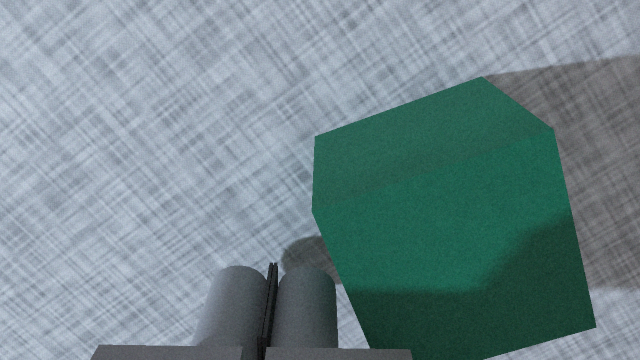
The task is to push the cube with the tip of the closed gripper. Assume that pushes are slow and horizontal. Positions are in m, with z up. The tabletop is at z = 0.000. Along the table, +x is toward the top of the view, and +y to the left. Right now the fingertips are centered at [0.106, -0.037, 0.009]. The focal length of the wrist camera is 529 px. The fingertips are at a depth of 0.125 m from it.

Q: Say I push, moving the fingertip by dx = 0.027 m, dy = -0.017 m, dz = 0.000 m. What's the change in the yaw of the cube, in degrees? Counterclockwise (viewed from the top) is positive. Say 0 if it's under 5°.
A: -18
